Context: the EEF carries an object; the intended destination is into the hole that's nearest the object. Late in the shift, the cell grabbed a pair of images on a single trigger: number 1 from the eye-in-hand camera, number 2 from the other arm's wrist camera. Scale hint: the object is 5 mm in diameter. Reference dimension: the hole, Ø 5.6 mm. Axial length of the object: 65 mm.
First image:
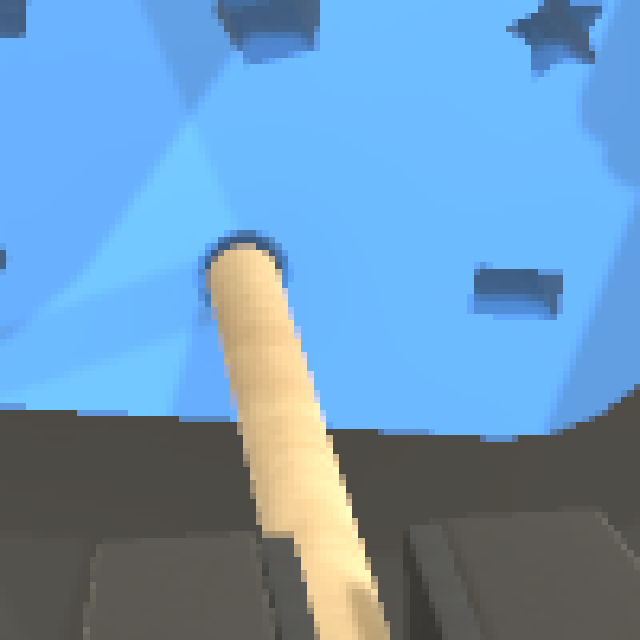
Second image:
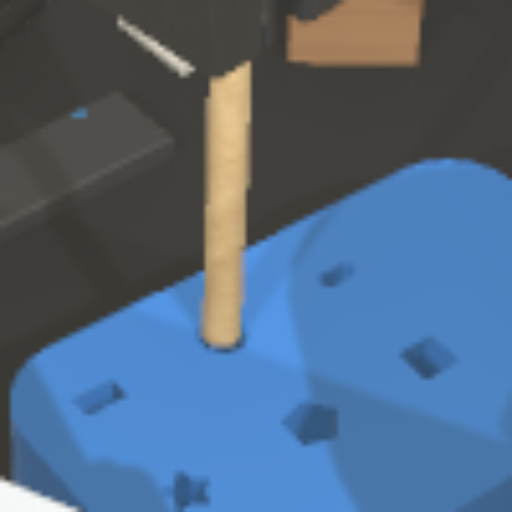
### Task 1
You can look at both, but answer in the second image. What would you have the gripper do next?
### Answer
It's lined up and straight, so slide it straight in.
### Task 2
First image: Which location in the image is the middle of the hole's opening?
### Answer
(242, 275)
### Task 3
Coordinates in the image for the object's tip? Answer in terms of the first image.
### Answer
(243, 279)
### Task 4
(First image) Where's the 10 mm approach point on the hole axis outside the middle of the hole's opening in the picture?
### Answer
(256, 329)
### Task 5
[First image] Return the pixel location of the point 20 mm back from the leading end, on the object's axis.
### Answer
(273, 395)
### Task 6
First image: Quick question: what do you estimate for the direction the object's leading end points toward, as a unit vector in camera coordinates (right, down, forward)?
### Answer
[0.01, -0.35, 0.94]
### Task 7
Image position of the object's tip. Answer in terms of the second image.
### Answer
(221, 333)
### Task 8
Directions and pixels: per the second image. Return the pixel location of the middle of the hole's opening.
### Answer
(222, 334)
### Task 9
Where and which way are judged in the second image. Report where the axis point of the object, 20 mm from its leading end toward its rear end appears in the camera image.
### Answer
(225, 221)
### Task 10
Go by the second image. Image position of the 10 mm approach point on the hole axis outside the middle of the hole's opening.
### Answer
(224, 280)
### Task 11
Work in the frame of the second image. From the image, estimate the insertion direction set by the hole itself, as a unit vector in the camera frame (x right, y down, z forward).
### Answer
[0.04, 0.78, 0.62]
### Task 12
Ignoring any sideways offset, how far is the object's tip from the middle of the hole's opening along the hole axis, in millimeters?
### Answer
0.2 mm
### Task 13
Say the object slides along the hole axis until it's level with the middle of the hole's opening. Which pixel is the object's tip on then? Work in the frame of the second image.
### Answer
(221, 333)
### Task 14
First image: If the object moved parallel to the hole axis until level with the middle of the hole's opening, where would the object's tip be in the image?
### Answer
(242, 278)
